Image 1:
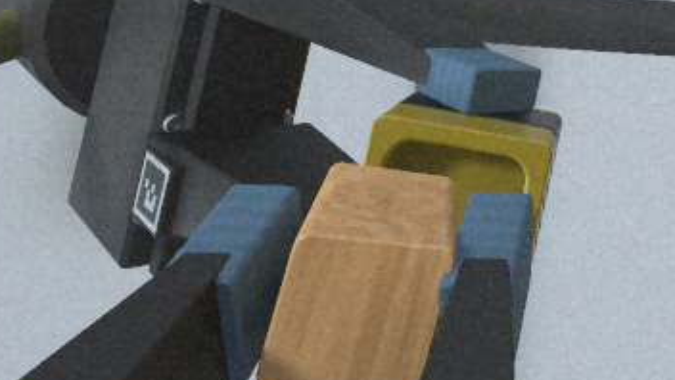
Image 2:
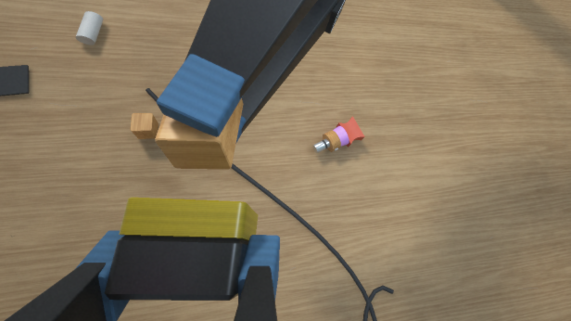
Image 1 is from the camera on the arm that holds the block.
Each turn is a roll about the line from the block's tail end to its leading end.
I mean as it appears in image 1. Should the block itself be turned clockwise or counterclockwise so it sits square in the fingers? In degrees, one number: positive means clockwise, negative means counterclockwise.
-11
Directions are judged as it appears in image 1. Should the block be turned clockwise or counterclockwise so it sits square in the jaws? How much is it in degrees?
counterclockwise, 11°
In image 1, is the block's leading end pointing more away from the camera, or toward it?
away
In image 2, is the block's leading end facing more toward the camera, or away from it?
toward
